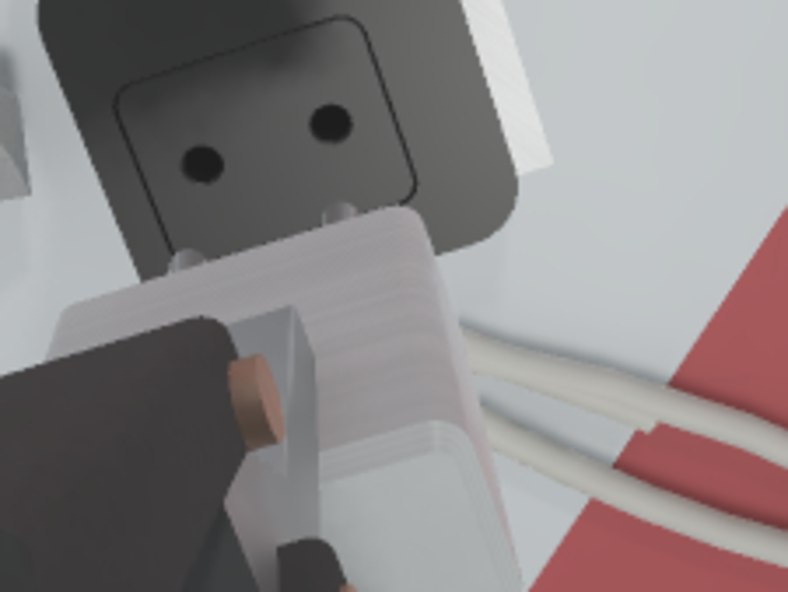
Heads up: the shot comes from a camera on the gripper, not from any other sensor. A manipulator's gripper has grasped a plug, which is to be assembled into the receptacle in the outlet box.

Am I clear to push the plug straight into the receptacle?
Yes. It's lined up and straight, so push it straight in.
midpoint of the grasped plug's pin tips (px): (264,240)
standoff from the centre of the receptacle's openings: 26.8 mm
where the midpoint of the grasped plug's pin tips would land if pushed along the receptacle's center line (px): (268,148)
